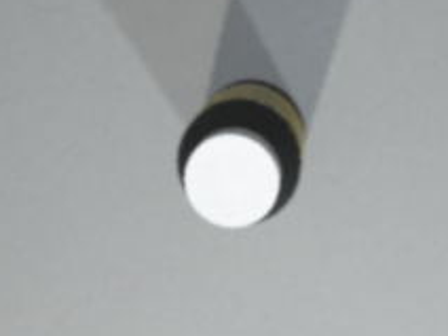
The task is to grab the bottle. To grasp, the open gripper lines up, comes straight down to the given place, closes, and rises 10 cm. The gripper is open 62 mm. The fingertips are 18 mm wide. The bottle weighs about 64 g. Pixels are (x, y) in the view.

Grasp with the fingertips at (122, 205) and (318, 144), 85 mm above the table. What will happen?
The fingers miss it, and close on air.
